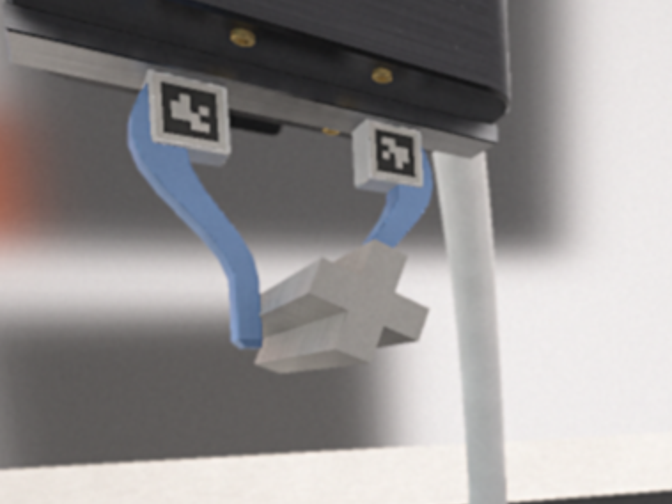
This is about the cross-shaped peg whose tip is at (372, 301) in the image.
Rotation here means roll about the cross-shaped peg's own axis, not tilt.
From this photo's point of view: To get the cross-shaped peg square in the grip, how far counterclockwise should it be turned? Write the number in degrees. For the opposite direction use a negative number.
+22
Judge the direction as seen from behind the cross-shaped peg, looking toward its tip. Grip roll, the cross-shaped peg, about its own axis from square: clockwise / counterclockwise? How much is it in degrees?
Counterclockwise, 22 degrees
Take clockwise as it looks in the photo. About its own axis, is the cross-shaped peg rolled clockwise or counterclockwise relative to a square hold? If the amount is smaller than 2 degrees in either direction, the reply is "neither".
Clockwise
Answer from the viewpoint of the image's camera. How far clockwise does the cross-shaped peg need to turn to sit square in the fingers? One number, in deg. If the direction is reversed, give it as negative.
-22
